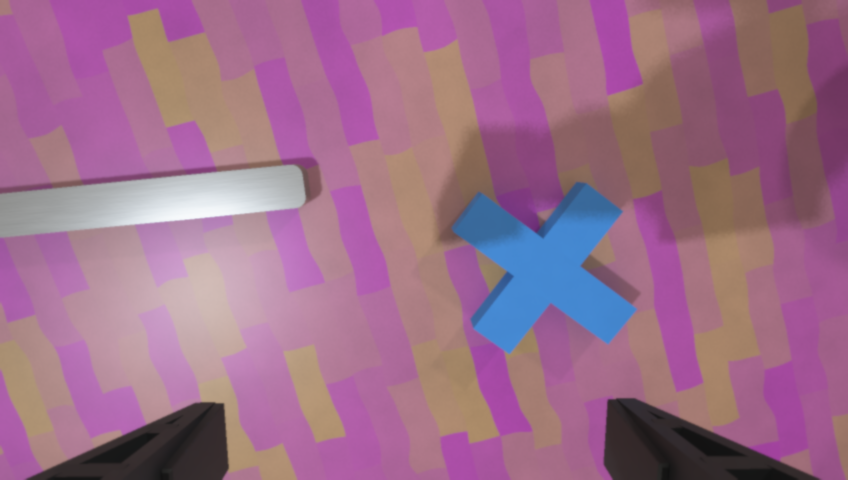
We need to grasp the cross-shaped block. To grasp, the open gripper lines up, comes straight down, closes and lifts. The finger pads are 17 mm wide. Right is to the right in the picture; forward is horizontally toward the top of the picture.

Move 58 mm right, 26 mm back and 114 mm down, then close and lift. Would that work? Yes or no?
No

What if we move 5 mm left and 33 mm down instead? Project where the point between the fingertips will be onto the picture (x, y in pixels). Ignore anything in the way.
(401, 372)

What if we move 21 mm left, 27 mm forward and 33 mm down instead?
(344, 285)

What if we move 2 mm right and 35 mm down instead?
(422, 370)
